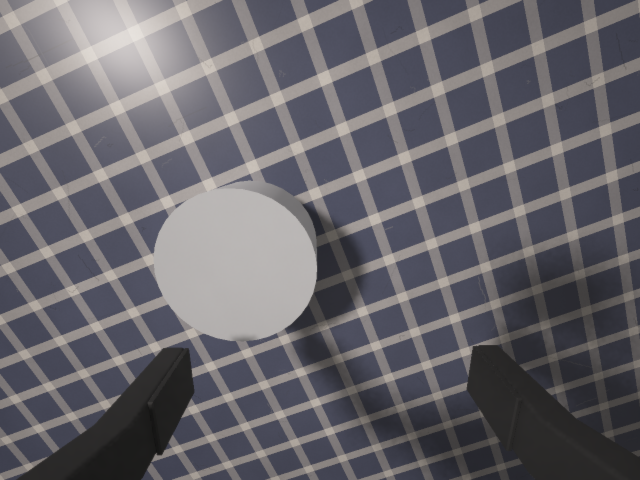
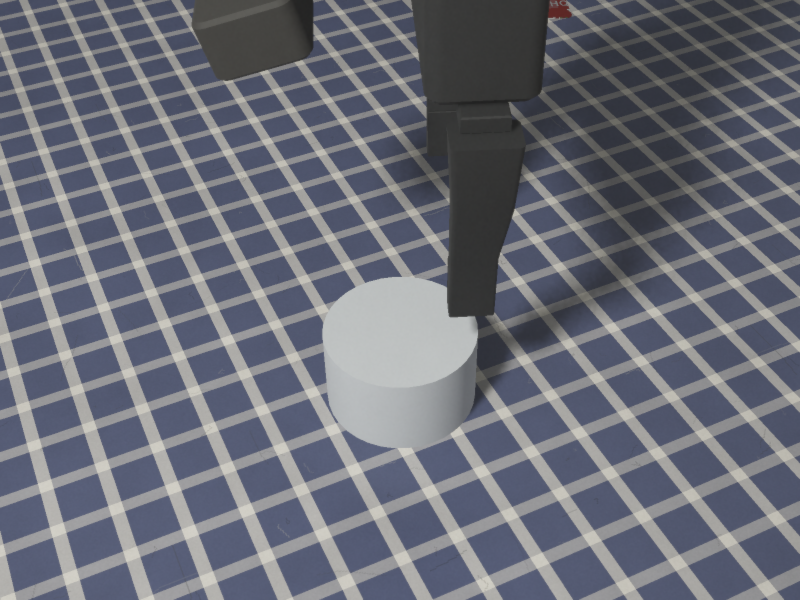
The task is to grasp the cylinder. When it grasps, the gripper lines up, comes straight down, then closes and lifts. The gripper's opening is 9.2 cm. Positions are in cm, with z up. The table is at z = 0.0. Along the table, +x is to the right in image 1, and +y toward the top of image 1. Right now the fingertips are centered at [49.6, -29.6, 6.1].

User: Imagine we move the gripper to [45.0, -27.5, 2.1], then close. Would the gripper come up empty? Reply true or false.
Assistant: false

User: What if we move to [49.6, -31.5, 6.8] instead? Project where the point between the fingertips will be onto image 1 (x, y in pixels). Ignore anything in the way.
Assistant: [331, 434]

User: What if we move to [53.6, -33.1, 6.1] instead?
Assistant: [439, 450]

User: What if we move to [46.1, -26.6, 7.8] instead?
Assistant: [196, 315]
